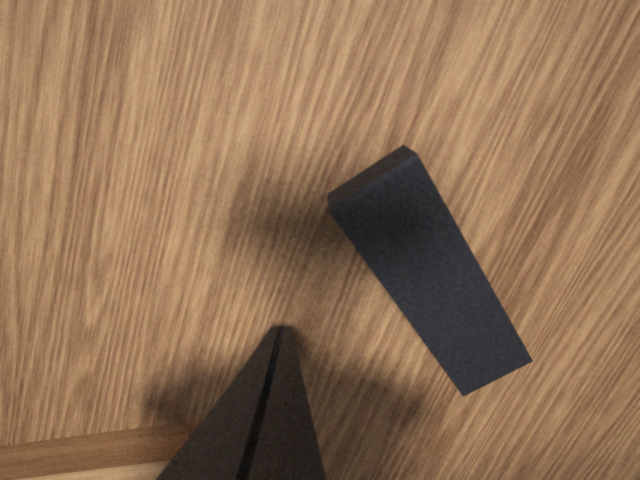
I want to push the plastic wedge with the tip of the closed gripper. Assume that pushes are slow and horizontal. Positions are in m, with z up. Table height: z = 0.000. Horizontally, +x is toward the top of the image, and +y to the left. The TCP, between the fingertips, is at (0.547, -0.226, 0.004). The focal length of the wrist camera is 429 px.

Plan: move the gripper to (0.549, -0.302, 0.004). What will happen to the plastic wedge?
It slides, and turns counterclockwise by about 20° (seen from above).

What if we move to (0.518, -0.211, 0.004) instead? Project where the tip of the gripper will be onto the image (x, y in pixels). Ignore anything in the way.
(249, 400)
